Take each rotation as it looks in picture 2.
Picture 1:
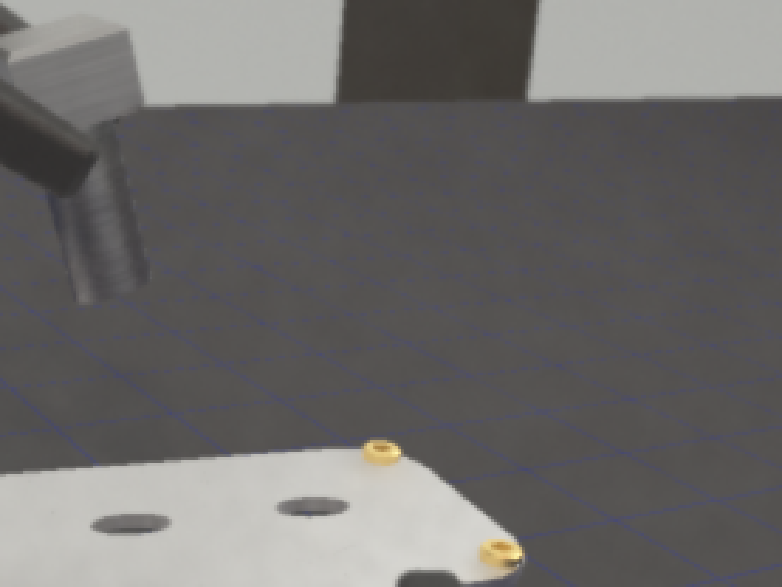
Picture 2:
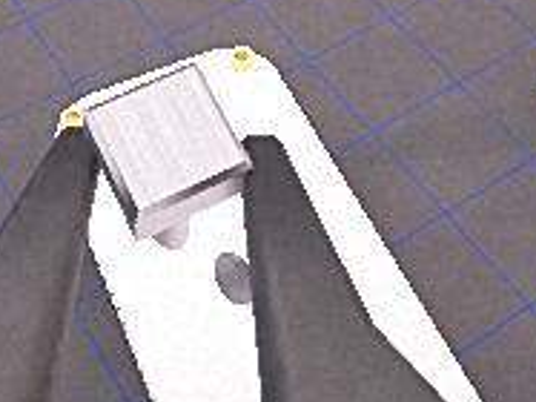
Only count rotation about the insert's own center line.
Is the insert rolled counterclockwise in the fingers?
Yes
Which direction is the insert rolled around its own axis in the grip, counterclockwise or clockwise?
Counterclockwise
